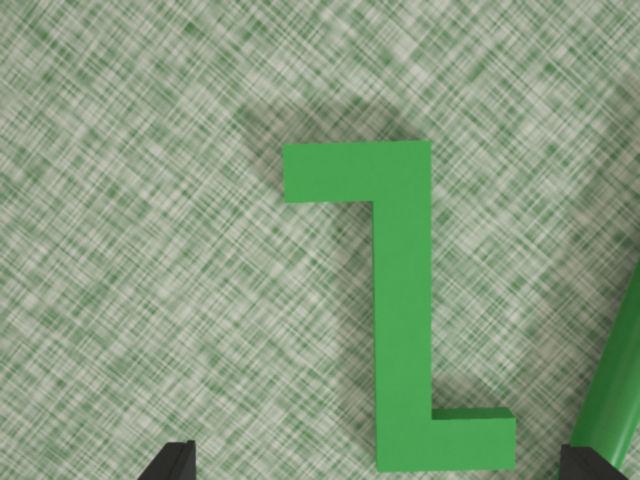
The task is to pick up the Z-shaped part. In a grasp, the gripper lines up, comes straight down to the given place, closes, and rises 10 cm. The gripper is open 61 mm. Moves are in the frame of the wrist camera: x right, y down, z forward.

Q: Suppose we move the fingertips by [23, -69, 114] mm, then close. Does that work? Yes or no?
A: No

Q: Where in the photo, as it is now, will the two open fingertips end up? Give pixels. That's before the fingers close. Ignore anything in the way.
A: [326, 151] and [495, 153]
